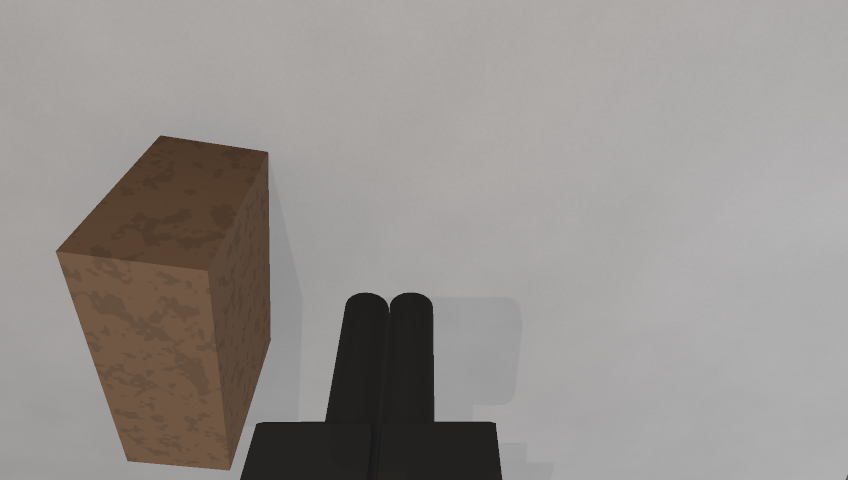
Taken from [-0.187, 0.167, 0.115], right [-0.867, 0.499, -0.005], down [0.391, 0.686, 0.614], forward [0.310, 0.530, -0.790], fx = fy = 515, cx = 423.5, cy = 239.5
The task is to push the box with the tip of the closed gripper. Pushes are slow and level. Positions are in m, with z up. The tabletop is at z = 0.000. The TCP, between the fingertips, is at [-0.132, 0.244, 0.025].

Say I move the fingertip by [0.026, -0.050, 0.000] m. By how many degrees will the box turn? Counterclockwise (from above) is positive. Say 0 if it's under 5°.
34

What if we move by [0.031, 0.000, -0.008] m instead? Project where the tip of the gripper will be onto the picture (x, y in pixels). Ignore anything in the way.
[298, 335]

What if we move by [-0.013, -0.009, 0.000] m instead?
[416, 276]
